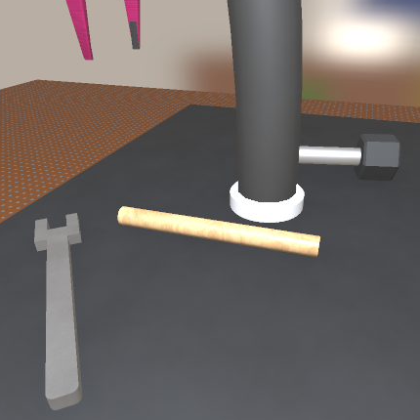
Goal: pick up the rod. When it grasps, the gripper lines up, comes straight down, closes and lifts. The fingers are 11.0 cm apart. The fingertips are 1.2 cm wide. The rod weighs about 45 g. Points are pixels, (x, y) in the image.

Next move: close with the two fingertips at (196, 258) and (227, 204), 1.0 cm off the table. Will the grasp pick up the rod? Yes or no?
Yes
